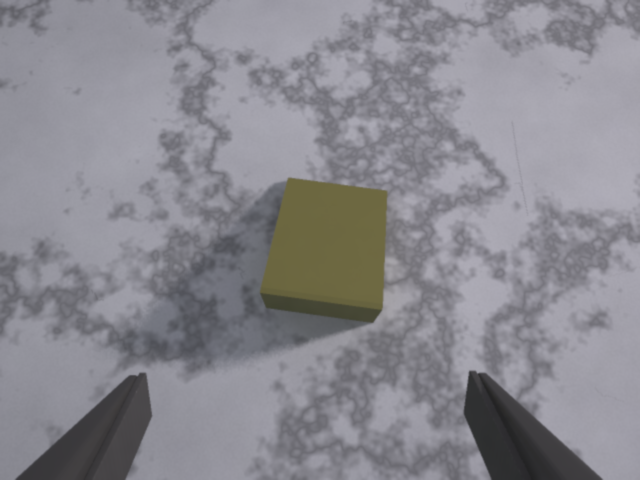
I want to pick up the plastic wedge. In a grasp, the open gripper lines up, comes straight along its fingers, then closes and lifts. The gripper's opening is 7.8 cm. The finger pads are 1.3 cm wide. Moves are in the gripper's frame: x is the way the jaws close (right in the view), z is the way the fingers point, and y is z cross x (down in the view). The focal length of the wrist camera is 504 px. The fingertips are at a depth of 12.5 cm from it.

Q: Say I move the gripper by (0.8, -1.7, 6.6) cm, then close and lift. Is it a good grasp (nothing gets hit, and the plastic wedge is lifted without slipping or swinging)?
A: No
